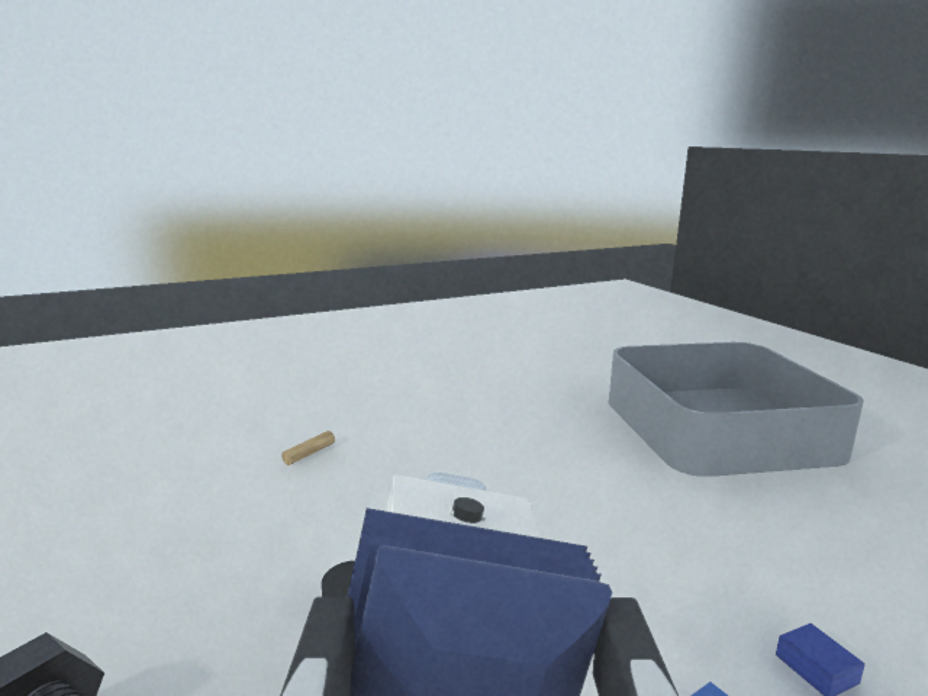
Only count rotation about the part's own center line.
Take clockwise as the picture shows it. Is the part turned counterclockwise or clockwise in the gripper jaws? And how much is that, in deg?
clockwise, 12°
